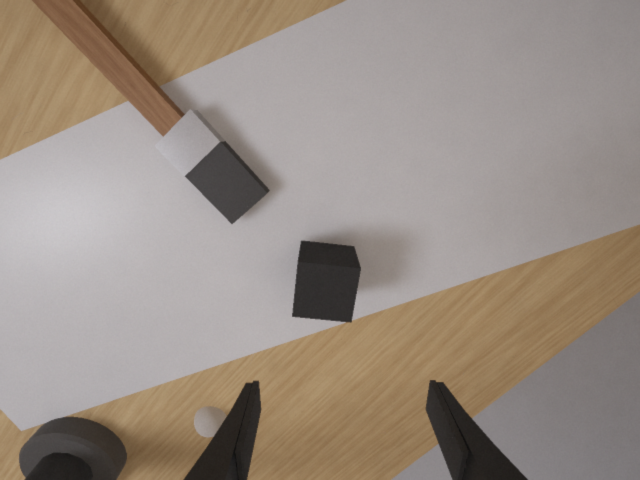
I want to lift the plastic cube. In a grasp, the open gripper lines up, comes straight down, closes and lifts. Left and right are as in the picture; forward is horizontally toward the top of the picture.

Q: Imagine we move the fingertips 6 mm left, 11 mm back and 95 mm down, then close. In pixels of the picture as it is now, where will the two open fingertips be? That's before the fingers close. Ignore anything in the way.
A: [277, 297] and [371, 297]

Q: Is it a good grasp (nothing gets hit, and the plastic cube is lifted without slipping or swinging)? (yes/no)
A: yes

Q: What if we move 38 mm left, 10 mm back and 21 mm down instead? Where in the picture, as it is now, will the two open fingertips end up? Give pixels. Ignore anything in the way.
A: [186, 375] and [327, 375]

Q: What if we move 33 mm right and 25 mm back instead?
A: [343, 441] and [498, 440]

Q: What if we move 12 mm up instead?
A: [254, 422] and [438, 421]

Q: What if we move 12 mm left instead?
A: [228, 394] and [395, 394]

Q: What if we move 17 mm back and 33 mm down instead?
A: [274, 370] and [402, 369]

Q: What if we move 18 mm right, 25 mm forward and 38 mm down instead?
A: [308, 291] and [443, 291]

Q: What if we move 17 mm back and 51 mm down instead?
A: [278, 345] and [393, 345]

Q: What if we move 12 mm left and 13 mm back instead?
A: [232, 420] and [393, 419]
